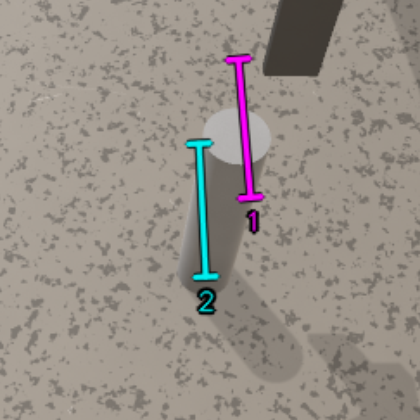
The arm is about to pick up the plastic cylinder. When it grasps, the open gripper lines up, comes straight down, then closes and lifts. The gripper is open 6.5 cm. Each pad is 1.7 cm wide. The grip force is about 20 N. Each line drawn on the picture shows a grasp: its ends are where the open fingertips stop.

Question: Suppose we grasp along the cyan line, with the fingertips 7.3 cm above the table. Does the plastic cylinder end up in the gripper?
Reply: Yes.
